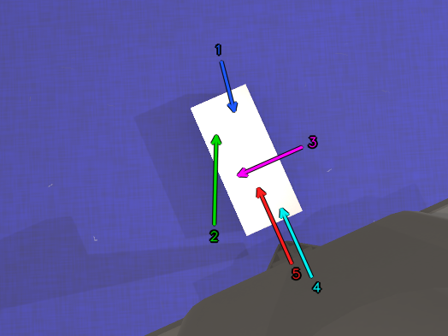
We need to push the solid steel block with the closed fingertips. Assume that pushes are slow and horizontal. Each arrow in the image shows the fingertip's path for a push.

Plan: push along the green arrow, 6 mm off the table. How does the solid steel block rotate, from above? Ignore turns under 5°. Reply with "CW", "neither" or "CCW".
CW
